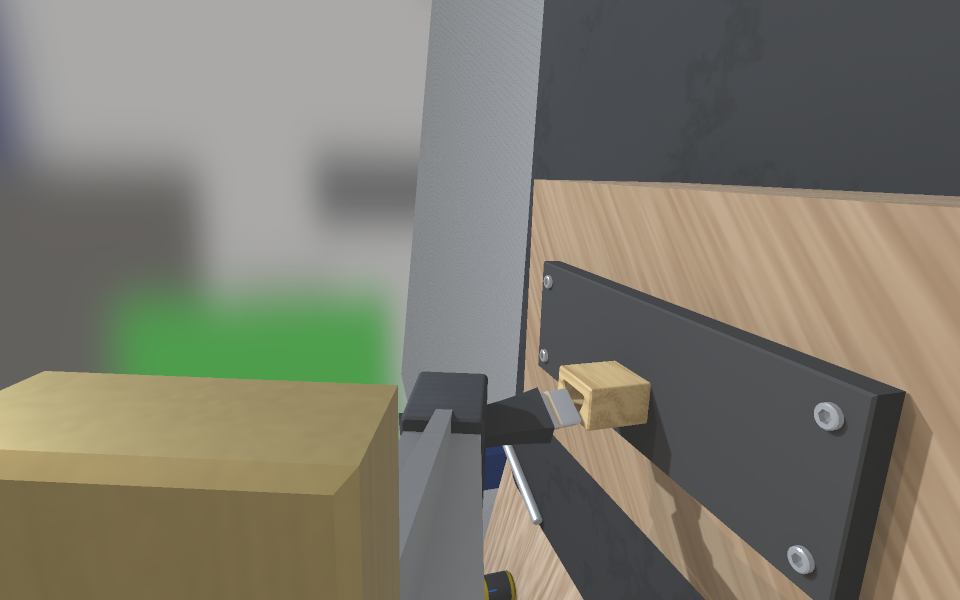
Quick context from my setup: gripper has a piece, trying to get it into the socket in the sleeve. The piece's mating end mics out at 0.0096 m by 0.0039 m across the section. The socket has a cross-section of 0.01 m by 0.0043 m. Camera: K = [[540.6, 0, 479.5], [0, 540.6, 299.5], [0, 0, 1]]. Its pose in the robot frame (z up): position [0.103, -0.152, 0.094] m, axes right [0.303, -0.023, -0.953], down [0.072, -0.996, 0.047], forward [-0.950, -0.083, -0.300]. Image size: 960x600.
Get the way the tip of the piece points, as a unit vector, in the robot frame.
[0.06, 0.10, -0.99]
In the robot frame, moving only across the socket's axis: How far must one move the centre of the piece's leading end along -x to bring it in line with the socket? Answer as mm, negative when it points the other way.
1
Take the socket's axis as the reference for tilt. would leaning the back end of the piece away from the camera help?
no
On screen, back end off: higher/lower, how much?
Lower, 4°
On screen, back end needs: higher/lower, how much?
Higher, 4°
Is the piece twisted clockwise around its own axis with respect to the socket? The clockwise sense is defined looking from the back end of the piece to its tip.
yes
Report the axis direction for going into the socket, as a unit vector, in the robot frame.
[0.00, 0.00, -1.00]
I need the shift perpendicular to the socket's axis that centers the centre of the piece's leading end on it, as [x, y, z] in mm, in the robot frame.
[-0.7, 2.6, 0.0]
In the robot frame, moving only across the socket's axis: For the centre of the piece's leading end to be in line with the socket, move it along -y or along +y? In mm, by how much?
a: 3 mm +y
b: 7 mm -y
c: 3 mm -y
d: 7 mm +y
a
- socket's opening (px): [572, 396]
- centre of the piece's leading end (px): [572, 409]
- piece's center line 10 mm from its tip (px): [531, 417]
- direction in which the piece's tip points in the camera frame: [0.96, -0.14, 0.23]
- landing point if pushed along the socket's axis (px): [574, 408]
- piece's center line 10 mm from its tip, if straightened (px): [531, 413]
